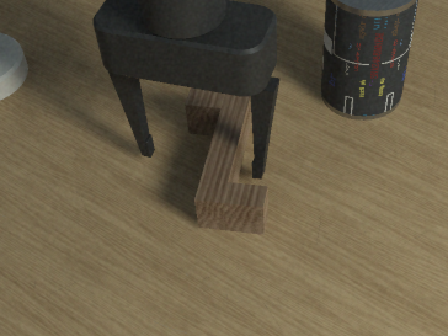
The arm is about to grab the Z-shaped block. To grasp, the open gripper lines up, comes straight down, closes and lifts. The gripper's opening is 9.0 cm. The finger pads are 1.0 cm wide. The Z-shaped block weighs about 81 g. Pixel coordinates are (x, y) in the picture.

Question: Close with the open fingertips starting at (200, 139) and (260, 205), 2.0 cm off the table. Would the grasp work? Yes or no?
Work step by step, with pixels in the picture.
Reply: Way in: a finger hits the Z-shaped block at (266, 193).
Answer: No
